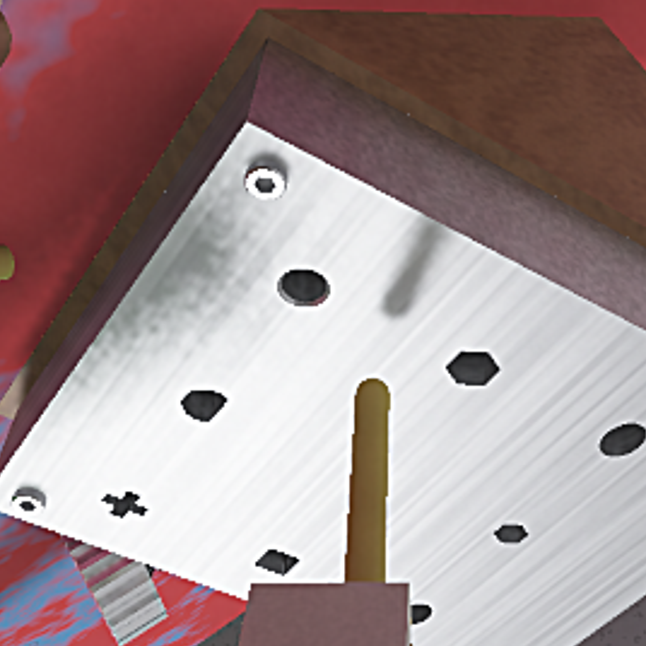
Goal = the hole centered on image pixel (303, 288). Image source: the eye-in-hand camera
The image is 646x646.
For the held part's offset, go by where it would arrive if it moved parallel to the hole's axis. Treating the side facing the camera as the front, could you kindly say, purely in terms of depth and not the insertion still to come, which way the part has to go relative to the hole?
Toward the front
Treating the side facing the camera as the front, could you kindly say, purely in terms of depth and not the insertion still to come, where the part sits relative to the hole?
Behind it
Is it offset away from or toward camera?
Away
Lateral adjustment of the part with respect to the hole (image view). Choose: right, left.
Left
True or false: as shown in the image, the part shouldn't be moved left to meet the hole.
False
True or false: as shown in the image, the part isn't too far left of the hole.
True
